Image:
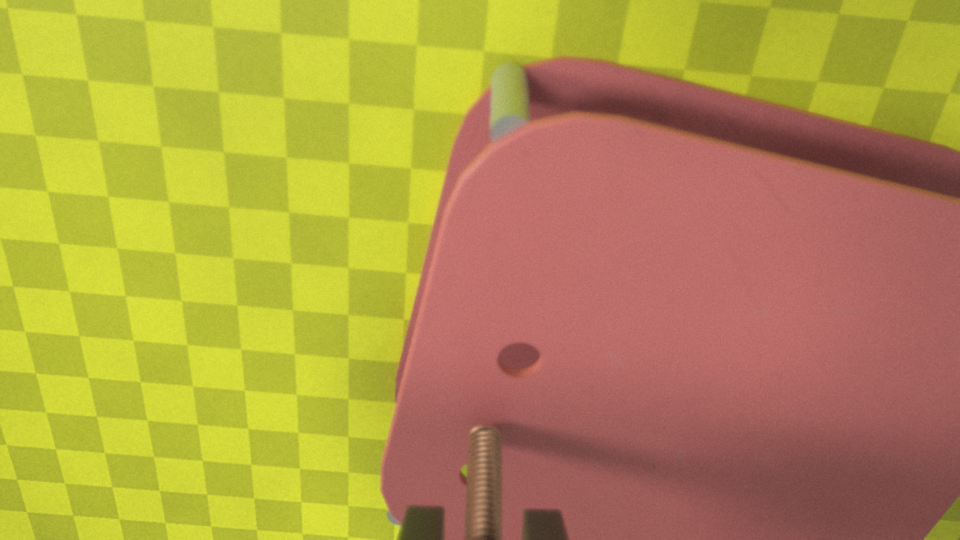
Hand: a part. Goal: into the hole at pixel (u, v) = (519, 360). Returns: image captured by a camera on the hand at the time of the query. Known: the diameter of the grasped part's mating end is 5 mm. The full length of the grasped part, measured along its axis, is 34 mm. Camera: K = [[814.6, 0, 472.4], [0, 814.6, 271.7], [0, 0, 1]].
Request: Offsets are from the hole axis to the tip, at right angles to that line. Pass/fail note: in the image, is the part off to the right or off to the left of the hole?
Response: Off to the left
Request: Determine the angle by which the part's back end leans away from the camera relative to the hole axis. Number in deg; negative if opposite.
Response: 2
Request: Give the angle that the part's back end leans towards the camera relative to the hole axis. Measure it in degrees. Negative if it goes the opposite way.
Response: -2
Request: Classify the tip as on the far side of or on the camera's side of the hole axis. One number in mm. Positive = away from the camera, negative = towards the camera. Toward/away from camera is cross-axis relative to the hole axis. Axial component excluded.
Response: 12.9
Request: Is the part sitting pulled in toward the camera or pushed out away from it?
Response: Pushed out away from the camera, 12.9 mm.
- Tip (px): (485, 435)
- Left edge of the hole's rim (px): (497, 360)
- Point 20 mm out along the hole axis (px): (522, 464)
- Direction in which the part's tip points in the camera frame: [0.03, -0.57, 0.82]
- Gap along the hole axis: 1.5 mm
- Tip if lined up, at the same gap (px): (519, 367)
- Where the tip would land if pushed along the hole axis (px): (485, 428)
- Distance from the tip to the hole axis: 13.8 mm
